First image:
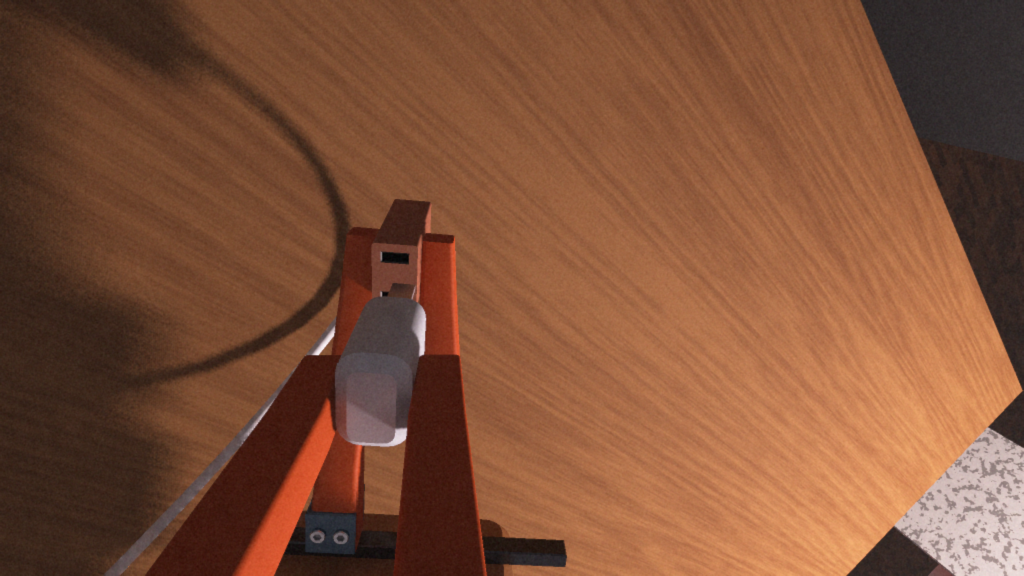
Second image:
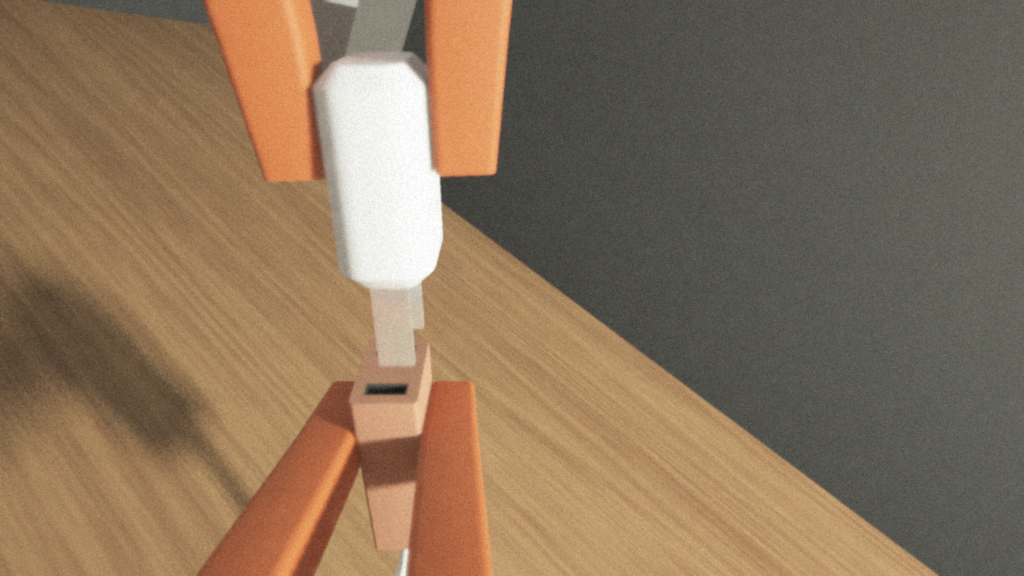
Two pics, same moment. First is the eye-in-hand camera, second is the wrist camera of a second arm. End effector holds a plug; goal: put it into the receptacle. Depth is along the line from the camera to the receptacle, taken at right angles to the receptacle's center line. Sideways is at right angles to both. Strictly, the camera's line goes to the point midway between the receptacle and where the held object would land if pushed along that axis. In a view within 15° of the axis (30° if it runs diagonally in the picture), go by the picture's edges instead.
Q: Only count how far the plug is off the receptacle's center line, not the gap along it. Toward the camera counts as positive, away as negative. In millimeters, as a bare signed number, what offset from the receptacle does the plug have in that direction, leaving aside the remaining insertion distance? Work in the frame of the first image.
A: -3.4
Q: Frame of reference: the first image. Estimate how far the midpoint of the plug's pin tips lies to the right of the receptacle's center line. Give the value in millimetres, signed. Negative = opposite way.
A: 4.9
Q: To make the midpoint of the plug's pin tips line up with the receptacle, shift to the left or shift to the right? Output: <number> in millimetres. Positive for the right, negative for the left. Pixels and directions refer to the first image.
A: -4.9
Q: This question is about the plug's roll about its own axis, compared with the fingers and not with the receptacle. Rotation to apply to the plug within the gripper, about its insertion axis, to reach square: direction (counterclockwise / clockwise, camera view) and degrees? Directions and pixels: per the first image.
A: counterclockwise, 5°
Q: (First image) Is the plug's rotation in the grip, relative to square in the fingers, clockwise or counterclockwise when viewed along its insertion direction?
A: Clockwise
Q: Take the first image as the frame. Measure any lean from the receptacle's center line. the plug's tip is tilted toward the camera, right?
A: no
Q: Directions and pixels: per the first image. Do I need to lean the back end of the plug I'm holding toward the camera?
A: No.
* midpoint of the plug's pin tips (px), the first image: [403, 306]
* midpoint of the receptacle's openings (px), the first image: [394, 277]
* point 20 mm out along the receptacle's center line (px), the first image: [383, 308]
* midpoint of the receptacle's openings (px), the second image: [391, 368]
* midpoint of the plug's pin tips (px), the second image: [403, 345]
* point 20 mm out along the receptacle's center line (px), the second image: [380, 284]
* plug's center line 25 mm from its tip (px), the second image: [391, 223]
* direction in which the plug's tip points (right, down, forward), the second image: [0.00, 0.89, 0.47]
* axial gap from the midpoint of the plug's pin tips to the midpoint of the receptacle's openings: 9.1 mm
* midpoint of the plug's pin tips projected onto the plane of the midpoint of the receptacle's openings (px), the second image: [407, 383]
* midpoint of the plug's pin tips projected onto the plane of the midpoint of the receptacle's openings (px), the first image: [407, 292]
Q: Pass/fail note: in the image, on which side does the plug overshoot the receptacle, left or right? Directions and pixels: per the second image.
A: Right
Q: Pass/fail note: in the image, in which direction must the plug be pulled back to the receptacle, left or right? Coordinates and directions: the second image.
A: Left
